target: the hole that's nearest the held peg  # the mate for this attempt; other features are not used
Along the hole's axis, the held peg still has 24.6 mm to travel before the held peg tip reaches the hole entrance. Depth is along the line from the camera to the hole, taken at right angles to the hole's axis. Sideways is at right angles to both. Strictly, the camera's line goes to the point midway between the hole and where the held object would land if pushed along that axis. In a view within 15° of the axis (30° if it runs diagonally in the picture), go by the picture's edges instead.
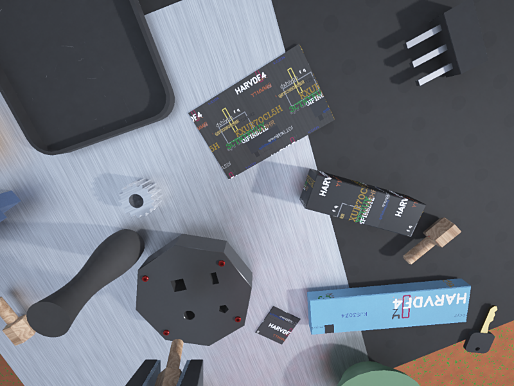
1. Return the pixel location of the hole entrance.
(189,315)
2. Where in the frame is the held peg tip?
(177,342)
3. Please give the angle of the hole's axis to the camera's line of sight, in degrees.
43
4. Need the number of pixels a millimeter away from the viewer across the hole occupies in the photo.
1.1
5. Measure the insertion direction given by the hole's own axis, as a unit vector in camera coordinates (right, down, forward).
[0.00, -0.27, 0.96]
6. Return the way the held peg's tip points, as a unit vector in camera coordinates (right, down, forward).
[-0.13, -0.28, 0.95]
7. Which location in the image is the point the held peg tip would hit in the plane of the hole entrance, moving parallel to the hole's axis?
(187,315)
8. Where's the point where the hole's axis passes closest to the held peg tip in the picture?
(179,341)
